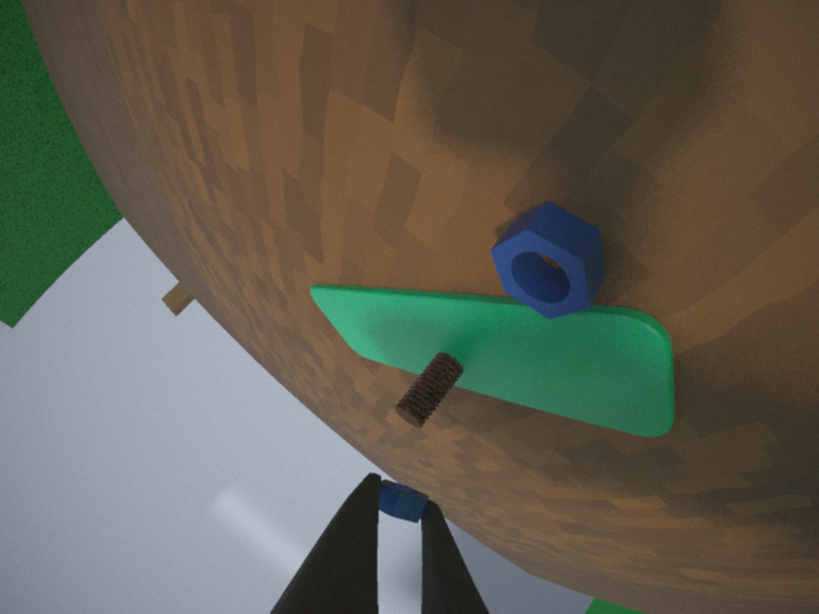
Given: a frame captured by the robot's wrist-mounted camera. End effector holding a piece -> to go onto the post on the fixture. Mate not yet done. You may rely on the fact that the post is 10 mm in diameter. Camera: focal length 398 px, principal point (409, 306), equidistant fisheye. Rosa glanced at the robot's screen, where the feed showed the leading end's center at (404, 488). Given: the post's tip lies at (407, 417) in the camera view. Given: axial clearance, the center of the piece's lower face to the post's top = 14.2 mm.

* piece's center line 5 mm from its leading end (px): (399, 502)
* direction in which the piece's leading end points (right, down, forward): [0.35, -0.89, 0.29]
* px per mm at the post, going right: 3.6
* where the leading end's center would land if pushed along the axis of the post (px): (430, 454)

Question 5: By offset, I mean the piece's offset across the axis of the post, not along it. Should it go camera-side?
Yes.

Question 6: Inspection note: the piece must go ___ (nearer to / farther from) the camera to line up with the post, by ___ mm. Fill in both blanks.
Nearer to, 22.7 mm

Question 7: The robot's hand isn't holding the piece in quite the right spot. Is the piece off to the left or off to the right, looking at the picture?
It's off to the right.

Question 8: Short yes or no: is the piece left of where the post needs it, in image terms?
No

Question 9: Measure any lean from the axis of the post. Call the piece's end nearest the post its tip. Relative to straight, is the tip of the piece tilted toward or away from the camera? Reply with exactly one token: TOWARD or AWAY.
TOWARD

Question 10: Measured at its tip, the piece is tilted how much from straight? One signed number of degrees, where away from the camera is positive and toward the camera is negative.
-12°

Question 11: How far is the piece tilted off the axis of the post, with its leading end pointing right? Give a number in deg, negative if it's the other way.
-17

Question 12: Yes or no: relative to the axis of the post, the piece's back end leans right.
yes
